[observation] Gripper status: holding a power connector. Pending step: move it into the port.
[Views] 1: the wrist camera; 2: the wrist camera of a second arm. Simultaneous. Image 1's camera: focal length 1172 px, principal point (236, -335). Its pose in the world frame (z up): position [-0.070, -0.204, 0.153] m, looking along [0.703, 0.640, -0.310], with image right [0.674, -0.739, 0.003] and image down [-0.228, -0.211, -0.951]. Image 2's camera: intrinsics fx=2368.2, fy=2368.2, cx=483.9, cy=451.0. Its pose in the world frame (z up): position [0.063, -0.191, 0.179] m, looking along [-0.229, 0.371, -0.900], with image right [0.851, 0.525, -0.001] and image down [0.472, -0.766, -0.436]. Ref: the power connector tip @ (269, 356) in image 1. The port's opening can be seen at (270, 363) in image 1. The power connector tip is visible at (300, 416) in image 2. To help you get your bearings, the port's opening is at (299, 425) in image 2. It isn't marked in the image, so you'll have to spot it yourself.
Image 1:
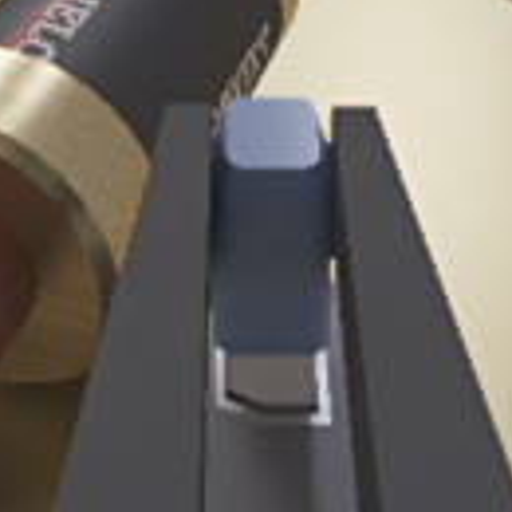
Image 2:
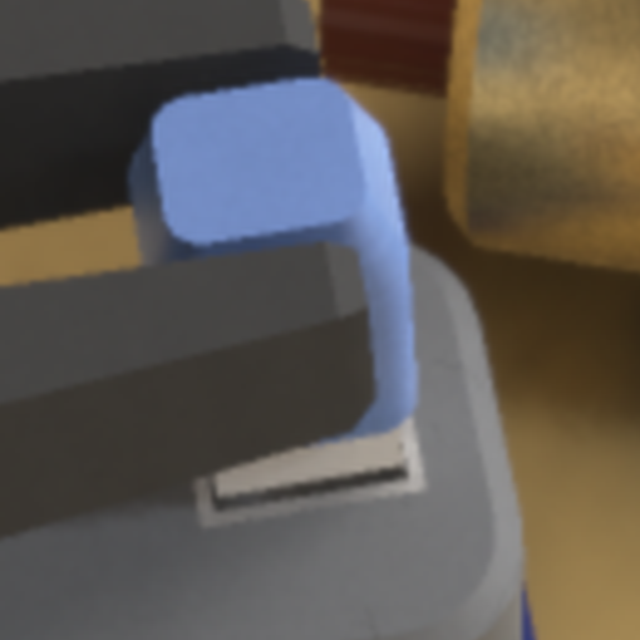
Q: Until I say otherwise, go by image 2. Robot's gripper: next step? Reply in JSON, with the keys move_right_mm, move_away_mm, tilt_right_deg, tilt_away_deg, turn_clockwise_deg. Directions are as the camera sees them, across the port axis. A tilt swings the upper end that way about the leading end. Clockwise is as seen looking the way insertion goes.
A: {"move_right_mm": -0.1, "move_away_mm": -0.2, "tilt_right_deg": 0, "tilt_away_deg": 0, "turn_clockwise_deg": 0}

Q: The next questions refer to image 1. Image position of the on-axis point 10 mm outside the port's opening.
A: (271, 298)

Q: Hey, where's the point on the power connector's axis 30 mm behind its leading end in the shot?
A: (271, 151)

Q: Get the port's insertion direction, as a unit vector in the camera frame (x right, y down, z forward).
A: [0.00, 0.95, 0.31]

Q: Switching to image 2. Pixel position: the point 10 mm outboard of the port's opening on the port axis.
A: (289, 359)

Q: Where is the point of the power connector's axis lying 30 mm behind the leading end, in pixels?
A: (262, 186)

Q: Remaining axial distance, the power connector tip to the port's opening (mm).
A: 1 mm

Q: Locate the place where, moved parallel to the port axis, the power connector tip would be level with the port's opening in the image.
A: (301, 423)

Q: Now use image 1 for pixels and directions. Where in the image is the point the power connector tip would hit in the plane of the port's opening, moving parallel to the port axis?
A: (269, 362)
